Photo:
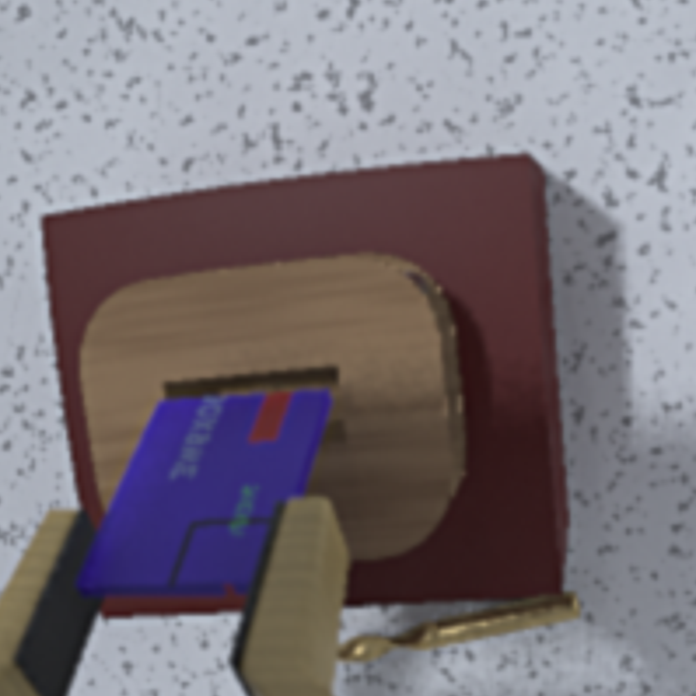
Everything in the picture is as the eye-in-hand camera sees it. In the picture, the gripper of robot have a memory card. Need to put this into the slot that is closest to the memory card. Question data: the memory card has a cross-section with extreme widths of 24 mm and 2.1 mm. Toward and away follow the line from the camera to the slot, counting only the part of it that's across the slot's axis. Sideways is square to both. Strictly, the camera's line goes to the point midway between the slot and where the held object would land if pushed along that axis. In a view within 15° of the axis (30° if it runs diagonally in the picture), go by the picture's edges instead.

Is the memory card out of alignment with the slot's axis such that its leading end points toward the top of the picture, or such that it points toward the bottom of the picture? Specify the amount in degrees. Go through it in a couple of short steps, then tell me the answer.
Leading end at (243,400)
30 mm back along its center line: (175,577)
If it were straight, that would be at (150,451)
The difference has a component of 125.7 px toward the bottom of the picture
At about 9.52 px/mm, that's 125.7 / 9.52 = 13.2 mm
Its tail end leans asin(13.2 / 30) = 26° that way, so its leading end points toward the top of the picture
Answer: Up, 26°
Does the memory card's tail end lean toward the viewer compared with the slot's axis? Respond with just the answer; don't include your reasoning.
No
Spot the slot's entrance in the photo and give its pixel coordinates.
(249,385)
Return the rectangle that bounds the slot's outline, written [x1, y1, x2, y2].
[162, 365, 340, 405]
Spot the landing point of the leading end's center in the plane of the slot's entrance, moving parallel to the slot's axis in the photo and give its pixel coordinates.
(252,395)
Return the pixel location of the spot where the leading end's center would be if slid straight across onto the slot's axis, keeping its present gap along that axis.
(239,390)
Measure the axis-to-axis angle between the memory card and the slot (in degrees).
29°
